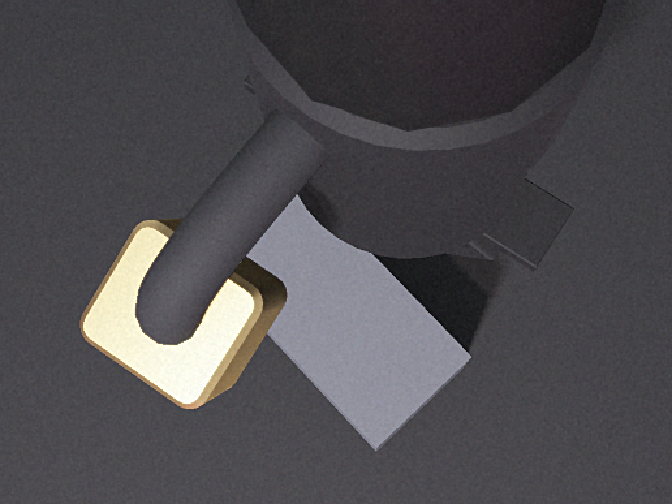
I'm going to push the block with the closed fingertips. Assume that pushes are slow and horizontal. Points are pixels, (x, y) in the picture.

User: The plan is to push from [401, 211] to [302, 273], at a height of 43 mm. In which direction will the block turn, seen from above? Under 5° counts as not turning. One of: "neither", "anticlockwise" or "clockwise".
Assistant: anticlockwise
